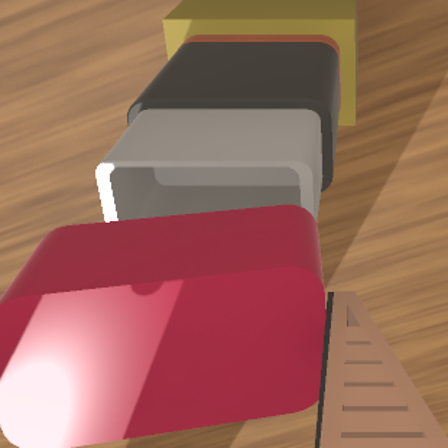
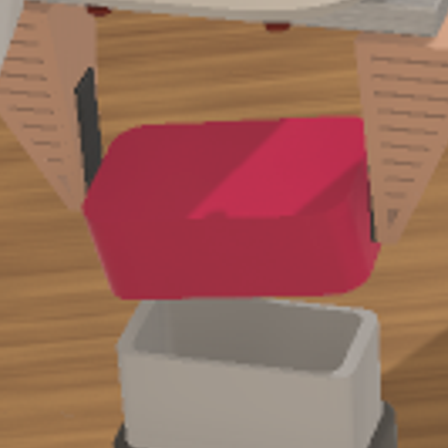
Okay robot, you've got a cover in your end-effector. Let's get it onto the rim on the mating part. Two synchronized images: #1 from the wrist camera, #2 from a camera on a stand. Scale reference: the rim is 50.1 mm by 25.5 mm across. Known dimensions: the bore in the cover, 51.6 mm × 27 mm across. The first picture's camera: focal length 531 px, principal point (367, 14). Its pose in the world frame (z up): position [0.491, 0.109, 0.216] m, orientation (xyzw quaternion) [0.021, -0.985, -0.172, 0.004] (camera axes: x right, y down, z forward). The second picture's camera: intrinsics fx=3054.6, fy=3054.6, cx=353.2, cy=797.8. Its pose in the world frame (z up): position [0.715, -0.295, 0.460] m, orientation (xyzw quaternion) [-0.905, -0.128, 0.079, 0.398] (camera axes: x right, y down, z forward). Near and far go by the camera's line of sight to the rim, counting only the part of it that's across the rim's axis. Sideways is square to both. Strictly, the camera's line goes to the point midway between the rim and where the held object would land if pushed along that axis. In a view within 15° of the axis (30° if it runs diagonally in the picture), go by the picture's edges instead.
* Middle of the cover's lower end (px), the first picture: (186, 280)
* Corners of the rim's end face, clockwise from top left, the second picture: (149, 285), (382, 310), (350, 380), (111, 353)
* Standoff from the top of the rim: 17 mm
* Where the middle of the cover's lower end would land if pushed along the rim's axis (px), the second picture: (256, 318)
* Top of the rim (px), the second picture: (247, 331)
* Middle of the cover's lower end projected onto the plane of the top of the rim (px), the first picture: (208, 224)

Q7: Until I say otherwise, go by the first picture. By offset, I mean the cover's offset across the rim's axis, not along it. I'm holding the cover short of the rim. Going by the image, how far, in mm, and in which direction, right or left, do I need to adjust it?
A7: 2 mm, left

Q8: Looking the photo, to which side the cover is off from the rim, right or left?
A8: Right

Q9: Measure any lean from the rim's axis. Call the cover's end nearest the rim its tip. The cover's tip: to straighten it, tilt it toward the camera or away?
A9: Toward, by 10.5°.

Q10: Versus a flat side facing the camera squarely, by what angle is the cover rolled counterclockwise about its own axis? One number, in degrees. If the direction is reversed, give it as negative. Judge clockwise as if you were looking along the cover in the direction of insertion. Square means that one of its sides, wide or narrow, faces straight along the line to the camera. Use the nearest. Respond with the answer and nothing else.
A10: 16.5

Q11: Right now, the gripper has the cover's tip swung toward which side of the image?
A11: Left

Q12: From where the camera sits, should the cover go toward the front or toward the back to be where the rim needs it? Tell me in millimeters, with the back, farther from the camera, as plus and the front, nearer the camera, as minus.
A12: -5 mm

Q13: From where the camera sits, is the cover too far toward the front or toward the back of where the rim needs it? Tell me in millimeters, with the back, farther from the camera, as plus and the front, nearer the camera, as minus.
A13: +5 mm

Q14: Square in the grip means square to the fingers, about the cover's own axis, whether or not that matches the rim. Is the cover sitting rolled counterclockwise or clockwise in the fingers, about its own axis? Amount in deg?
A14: Counterclockwise, 0.6°
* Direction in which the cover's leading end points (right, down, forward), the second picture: [0.23, 0.66, 0.72]
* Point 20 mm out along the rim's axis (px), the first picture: (180, 274)
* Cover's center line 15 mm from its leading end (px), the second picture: (232, 188)
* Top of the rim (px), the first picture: (208, 206)
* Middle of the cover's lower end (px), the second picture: (251, 248)

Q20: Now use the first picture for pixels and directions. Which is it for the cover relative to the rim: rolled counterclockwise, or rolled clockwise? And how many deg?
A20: 0.0°
